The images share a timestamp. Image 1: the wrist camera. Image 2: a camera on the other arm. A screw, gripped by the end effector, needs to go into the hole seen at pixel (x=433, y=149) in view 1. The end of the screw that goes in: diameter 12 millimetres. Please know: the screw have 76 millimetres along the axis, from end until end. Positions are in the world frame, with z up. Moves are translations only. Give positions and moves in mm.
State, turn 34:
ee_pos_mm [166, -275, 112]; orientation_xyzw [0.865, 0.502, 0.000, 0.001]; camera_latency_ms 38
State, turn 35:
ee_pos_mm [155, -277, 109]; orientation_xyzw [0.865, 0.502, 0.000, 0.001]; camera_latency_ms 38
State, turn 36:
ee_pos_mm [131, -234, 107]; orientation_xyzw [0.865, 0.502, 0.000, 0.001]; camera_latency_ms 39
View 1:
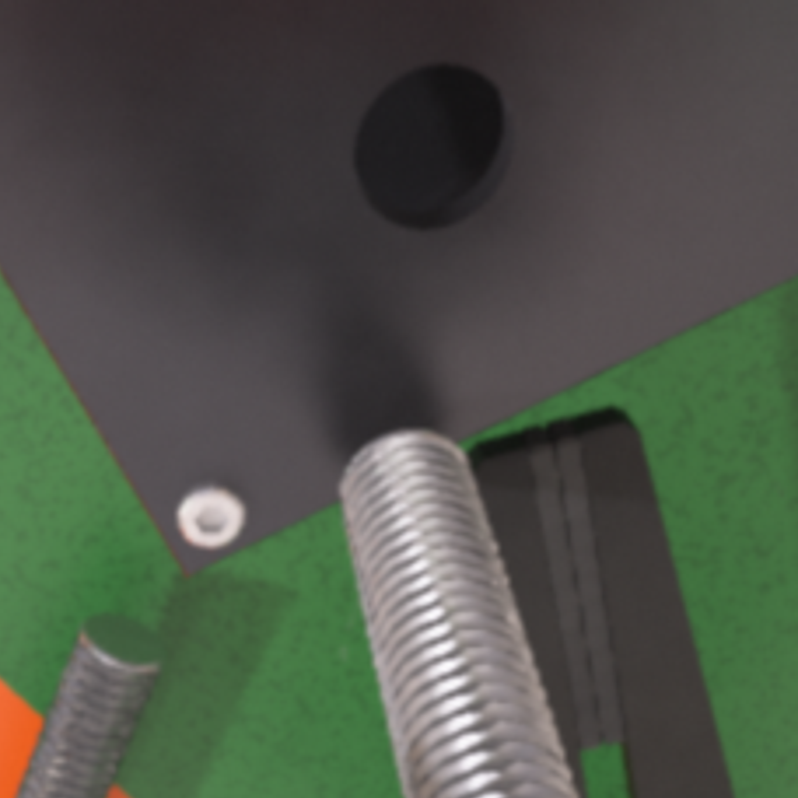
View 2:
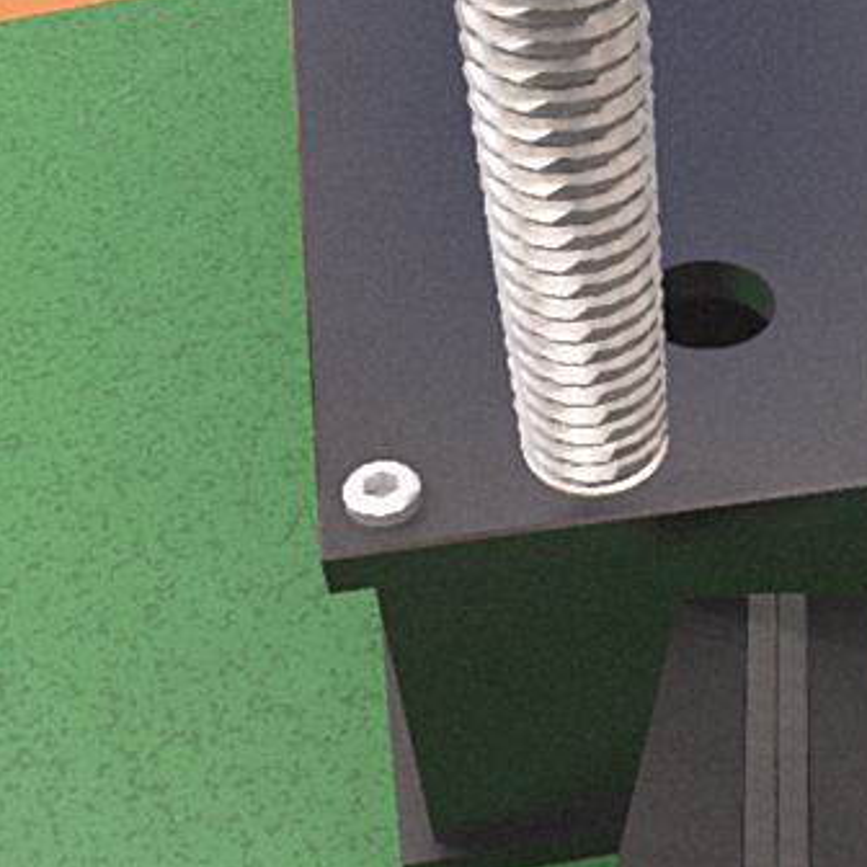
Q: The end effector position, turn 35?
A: [155, -277, 109]
